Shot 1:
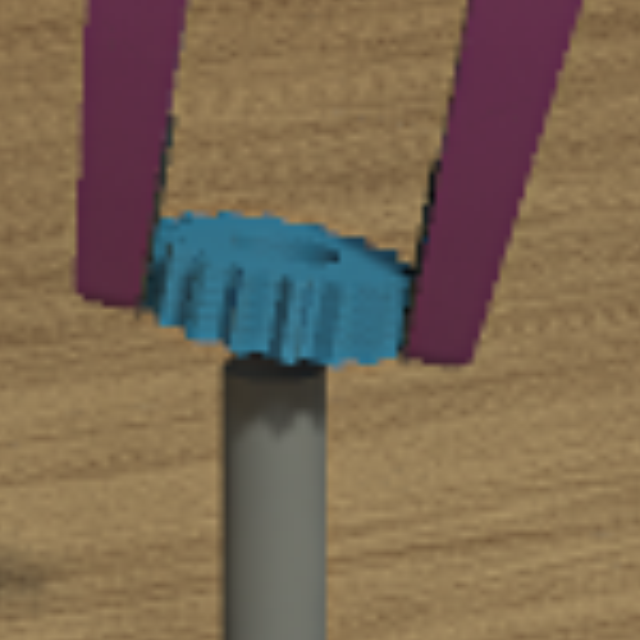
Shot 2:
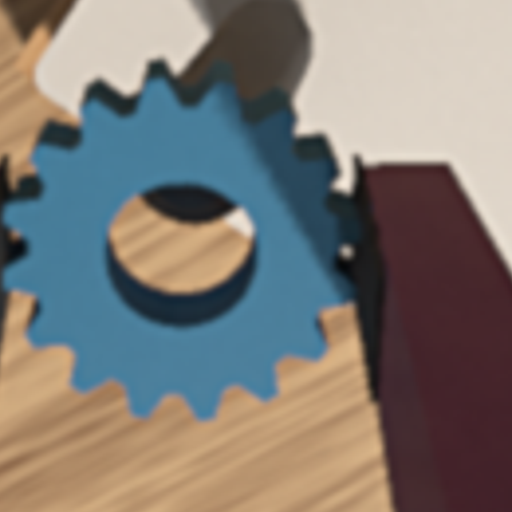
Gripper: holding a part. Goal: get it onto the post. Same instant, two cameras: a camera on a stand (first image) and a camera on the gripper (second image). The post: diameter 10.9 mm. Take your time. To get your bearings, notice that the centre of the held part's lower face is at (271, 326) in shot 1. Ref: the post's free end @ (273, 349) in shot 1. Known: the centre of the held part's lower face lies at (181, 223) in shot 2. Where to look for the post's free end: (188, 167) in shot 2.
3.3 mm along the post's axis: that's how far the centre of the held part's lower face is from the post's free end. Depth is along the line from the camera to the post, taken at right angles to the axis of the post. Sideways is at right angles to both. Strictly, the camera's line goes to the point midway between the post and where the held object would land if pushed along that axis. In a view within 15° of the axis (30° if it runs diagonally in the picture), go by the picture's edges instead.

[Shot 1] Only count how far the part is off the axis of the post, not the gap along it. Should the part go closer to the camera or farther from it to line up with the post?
Farther
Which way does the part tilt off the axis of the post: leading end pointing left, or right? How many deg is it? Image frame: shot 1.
left, 9 degrees
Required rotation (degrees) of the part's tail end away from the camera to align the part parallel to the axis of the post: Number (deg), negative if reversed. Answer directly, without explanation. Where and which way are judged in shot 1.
1
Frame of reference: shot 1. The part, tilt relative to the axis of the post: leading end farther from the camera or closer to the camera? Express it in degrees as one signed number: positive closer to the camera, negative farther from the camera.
-1
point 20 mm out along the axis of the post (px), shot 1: (272, 159)
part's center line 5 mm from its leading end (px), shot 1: (279, 279)
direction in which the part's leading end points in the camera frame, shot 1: [-0.14, 0.98, 0.17]
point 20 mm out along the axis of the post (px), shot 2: (141, 240)
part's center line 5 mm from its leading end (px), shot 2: (181, 242)
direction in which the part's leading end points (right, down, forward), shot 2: [0.01, -0.17, 0.98]
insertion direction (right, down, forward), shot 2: [0.17, -0.17, 0.97]
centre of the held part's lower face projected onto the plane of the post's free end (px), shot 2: (188, 211)
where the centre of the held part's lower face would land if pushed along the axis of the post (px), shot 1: (272, 358)
